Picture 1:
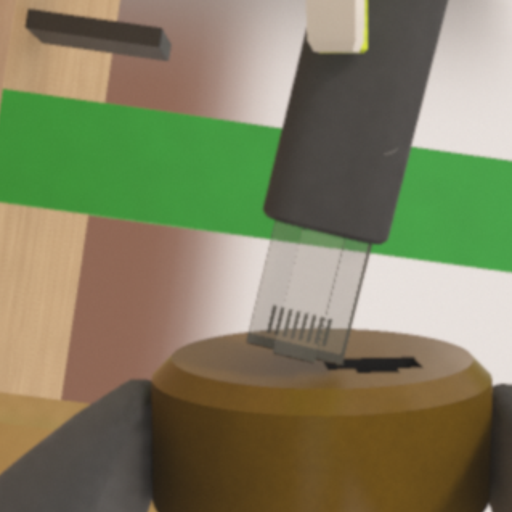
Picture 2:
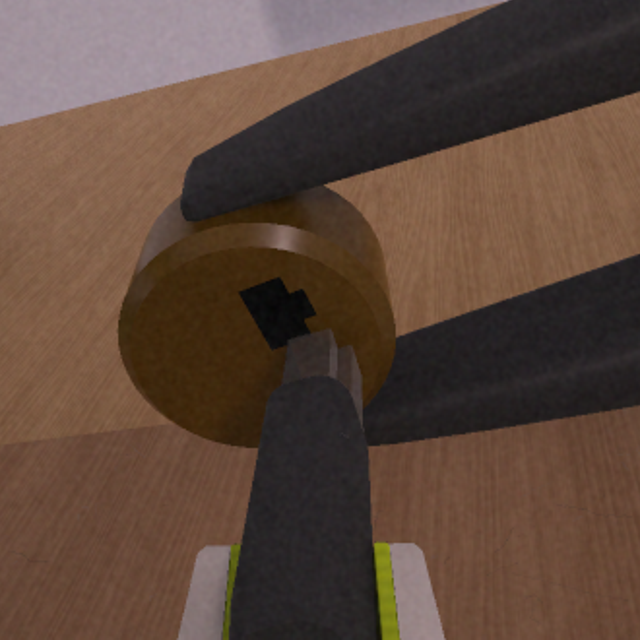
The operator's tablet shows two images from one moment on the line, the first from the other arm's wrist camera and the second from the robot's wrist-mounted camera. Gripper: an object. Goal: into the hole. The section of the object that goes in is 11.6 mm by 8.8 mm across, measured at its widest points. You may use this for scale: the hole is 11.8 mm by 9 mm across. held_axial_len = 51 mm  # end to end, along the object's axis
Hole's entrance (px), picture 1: [371, 363]
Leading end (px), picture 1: [294, 349]
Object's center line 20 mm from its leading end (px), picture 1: [334, 187]
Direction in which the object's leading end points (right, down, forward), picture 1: [-0.24, 0.96, 0.11]
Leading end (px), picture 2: [321, 368]
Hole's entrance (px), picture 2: [275, 314]
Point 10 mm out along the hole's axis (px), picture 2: [272, 362]
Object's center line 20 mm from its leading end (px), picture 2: [315, 453]
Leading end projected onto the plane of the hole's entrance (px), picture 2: [320, 355]
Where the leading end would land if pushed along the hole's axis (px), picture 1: [294, 370]
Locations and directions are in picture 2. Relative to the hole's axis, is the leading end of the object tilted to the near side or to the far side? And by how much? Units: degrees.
13.0° to the far side
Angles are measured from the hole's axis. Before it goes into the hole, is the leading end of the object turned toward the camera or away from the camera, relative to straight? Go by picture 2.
away
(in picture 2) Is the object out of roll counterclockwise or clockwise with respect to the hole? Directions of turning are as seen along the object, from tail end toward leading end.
Clockwise
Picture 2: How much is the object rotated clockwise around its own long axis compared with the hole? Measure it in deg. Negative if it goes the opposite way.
6.6
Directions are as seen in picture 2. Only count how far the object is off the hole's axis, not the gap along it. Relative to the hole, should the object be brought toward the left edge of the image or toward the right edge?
It should be brought toward the left edge.
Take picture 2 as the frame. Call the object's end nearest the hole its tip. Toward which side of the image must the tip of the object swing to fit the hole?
Left
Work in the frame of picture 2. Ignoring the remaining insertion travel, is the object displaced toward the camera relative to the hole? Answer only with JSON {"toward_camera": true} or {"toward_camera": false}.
{"toward_camera": false}
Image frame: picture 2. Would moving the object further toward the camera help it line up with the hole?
Yes
